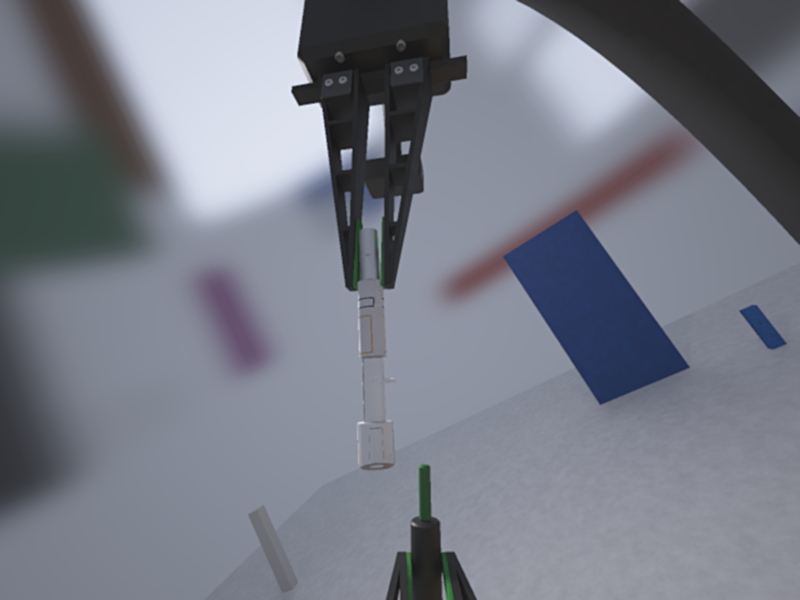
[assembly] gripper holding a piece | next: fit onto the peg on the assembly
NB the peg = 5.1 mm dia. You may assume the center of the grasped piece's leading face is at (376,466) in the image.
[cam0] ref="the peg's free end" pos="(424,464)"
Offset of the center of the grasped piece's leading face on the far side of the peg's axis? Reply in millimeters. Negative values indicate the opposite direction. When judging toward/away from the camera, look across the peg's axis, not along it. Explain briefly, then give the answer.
Leading end at (376,466), peg at (424,464)
Gap along the axis ≈ 1.3 mm
Pushed straight on, it lands at (376,470)
Its miss has a component of 5.5 px to the near side
Scale that way ≈ 0.55 px/mm
Offset = 5.5 / 0.55 = 10.0 mm
So: -10.0
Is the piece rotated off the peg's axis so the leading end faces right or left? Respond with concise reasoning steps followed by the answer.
Leading end at (376,466)
50 mm back along its center line: (372,341)
If it were straight, that would be at (379,340)
The difference has a component of 6.8 px left
At about 2.28 px/mm, that's 6.8 / 2.28 = 3.0 mm
Its back end leans asin(3.0 / 50) = 3° that way, so its leading end points right
So: right
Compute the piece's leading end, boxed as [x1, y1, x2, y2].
[358, 462, 395, 470]
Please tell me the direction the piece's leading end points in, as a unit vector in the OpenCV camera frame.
[0.06, 0.96, -0.29]
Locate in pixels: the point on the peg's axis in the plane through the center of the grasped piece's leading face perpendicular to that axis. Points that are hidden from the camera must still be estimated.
(424,461)
